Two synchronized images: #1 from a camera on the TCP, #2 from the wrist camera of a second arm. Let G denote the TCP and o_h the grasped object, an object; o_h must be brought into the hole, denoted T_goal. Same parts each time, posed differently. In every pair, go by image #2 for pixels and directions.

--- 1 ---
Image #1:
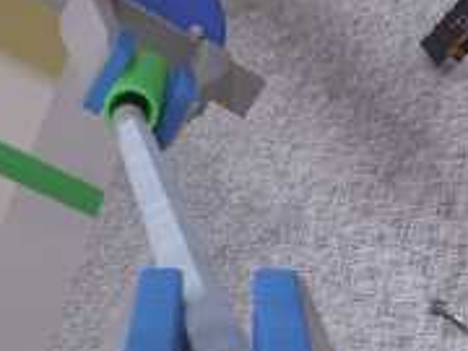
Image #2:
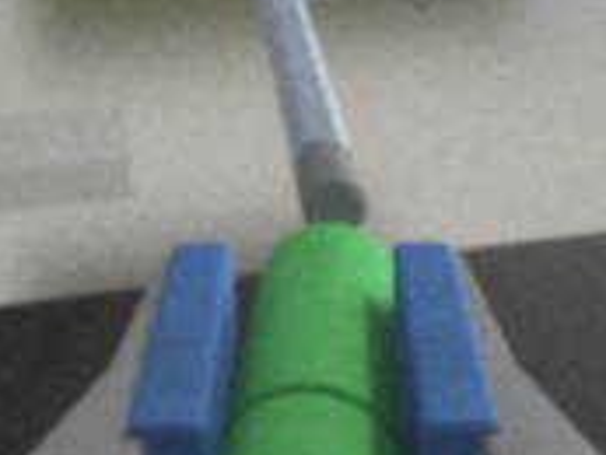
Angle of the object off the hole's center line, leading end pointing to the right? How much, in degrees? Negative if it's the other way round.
+11.0
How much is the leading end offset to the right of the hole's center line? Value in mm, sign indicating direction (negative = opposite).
0.0
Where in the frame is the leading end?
(336, 213)
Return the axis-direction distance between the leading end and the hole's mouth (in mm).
14.9

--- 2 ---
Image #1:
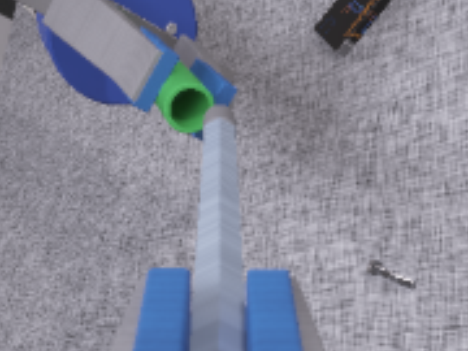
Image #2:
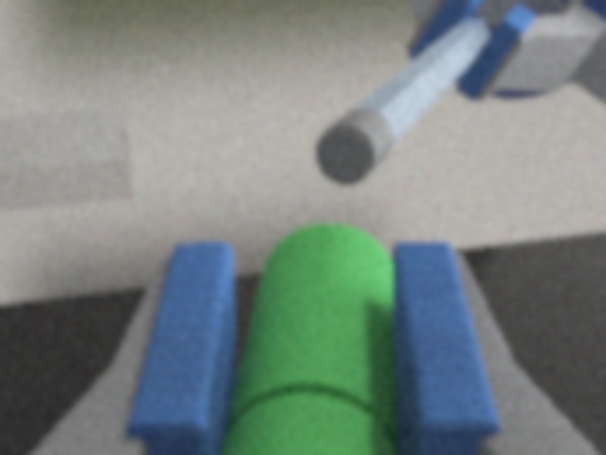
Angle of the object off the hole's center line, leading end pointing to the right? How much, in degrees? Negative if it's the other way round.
-13.5
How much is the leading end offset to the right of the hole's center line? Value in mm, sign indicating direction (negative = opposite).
0.0
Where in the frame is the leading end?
(342, 156)
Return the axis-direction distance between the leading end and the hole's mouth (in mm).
28.4

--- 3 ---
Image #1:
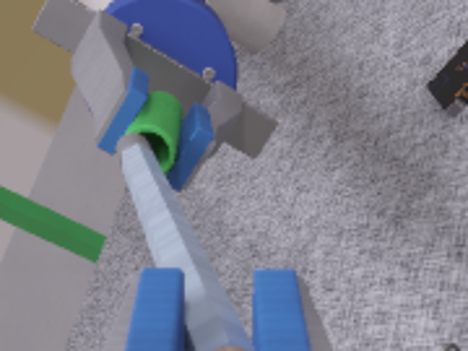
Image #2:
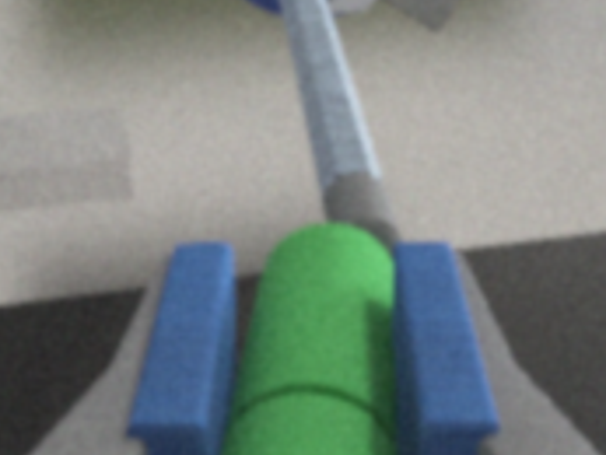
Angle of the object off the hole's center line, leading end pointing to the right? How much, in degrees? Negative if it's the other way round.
+9.8
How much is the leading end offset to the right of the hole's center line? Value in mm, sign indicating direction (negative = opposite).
+4.6
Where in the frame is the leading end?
(368, 253)
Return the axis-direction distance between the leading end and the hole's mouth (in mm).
6.4

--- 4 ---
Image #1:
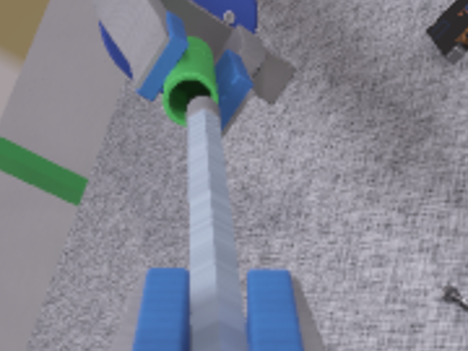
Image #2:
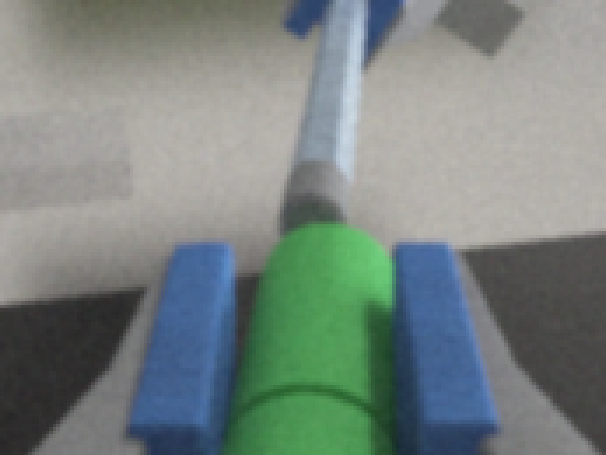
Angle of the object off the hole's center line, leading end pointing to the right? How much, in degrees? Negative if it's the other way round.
0.0
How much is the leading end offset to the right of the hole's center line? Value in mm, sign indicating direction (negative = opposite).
-3.0
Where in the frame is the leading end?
(311, 228)
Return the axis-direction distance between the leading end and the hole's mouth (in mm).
10.8

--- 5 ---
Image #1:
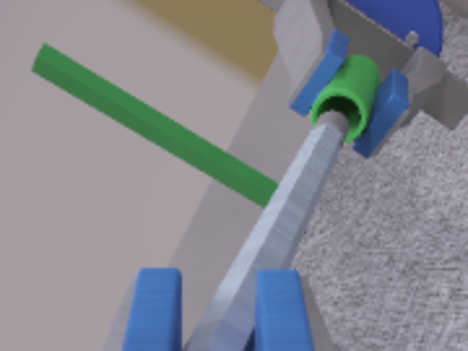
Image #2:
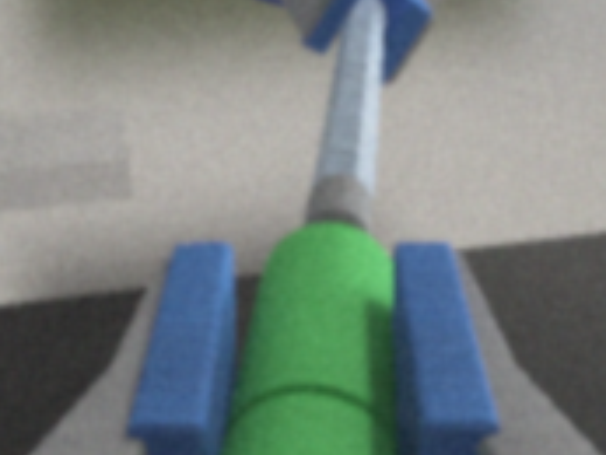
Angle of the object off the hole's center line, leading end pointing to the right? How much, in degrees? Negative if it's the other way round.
-0.5
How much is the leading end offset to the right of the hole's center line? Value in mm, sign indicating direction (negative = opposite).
+0.3
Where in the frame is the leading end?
(335, 243)
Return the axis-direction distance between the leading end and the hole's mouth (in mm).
10.3

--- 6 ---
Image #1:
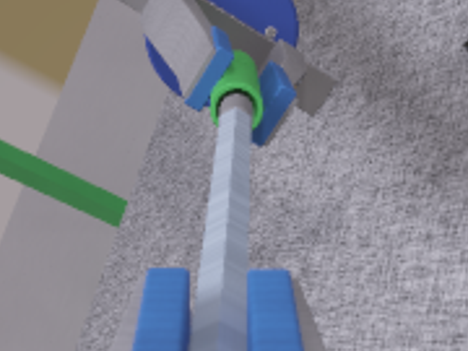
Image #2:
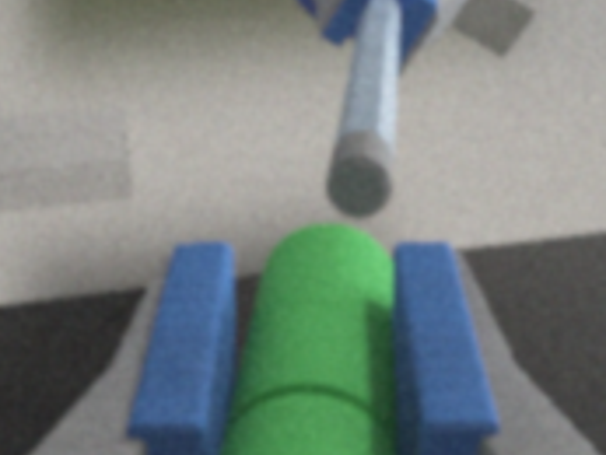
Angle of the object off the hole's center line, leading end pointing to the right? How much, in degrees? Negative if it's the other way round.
-1.2
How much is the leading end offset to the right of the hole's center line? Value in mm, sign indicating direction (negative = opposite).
+2.7
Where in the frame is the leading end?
(358, 190)
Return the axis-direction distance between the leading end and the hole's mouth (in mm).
18.6
